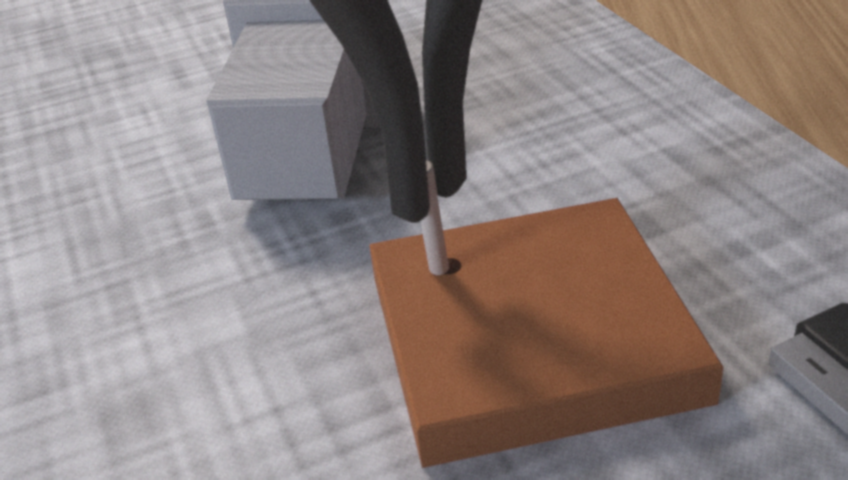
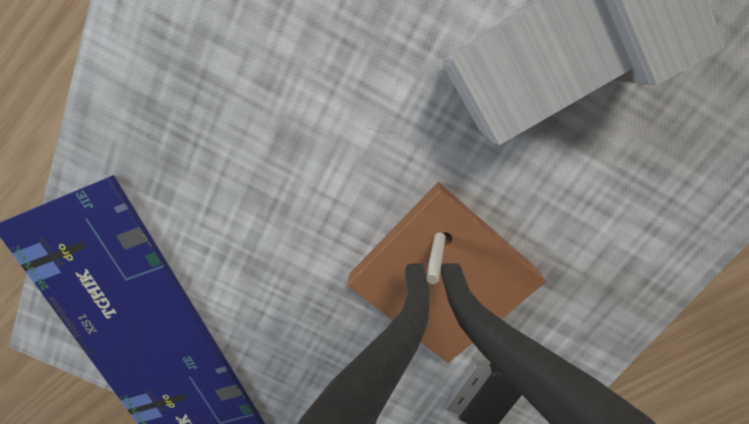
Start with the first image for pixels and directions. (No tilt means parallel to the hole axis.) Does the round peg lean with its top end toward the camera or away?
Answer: toward
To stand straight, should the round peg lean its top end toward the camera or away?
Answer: away
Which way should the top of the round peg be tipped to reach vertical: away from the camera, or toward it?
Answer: away
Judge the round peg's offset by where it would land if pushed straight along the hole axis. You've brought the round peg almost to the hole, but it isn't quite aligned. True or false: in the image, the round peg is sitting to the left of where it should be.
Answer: True
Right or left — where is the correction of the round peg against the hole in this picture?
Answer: Right
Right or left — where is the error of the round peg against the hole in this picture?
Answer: Left
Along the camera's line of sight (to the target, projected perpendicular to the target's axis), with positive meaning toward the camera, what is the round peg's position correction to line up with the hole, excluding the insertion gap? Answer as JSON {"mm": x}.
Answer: {"mm": -1.0}
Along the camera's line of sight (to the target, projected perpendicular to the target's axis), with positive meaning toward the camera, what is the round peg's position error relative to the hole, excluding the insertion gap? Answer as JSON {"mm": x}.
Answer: {"mm": 1.0}
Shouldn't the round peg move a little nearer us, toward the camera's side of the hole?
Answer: No
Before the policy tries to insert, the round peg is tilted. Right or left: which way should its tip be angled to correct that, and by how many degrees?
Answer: Left, 2.9 degrees
